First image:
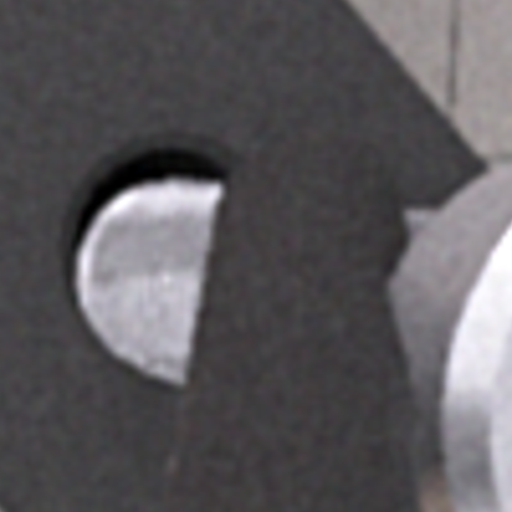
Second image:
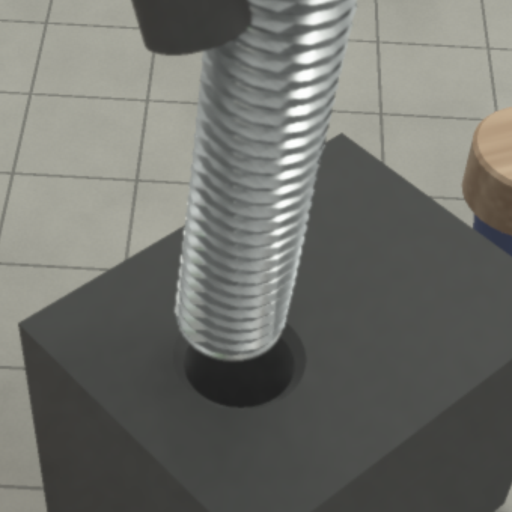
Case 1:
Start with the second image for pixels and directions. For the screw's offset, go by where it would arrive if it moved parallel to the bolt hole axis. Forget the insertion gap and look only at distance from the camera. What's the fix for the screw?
Move it toward the camera.

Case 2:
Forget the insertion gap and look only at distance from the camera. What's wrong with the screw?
Too far from the camera.

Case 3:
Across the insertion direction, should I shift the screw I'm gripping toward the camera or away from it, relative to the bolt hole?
I should shift it toward the camera.

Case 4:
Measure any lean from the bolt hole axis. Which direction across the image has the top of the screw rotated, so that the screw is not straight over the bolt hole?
Right

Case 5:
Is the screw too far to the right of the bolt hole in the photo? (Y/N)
N

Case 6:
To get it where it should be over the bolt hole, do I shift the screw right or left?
right

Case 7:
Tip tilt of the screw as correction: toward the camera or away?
As correction, the tip should be tilted 4° toward the camera.
